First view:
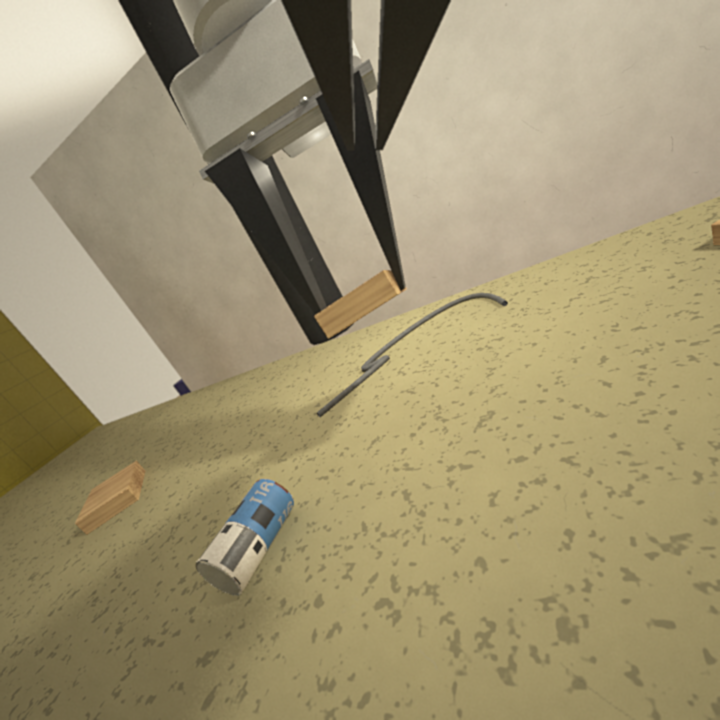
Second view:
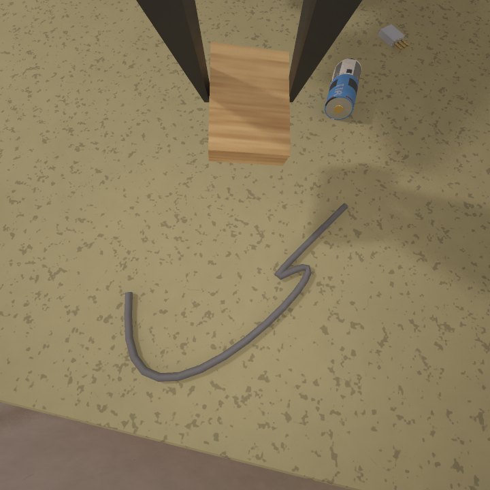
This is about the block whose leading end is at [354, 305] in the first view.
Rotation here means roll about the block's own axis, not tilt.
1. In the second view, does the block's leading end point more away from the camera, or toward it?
Away

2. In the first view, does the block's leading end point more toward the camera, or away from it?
Toward

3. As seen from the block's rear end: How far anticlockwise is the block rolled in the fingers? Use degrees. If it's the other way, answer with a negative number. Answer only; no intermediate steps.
-8

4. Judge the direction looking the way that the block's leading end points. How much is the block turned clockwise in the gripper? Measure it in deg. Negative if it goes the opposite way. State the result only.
+8

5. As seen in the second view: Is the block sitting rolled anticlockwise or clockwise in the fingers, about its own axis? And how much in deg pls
8° clockwise

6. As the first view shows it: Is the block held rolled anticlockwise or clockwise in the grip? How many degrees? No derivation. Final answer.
8° anticlockwise
